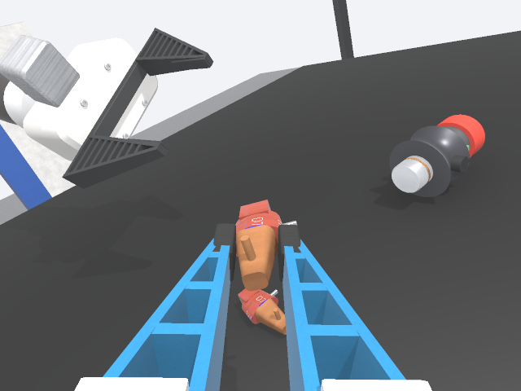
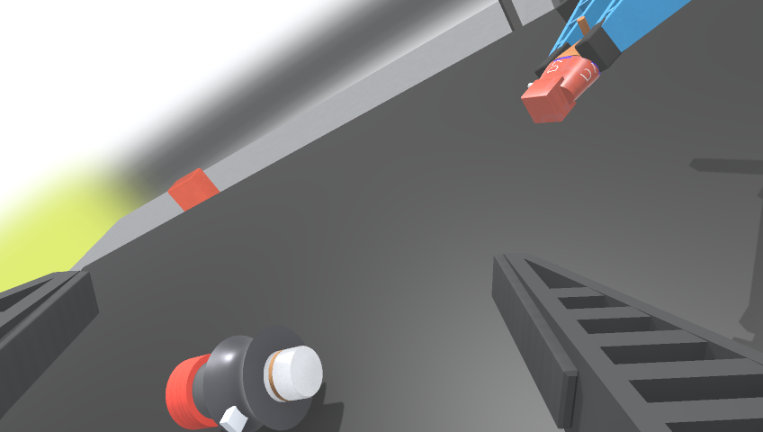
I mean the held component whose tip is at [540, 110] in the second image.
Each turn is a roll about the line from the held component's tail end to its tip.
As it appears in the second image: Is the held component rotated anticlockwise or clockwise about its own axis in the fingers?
clockwise
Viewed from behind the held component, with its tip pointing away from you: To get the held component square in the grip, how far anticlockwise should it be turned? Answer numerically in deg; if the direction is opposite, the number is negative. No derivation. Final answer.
-17
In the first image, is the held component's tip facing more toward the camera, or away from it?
away
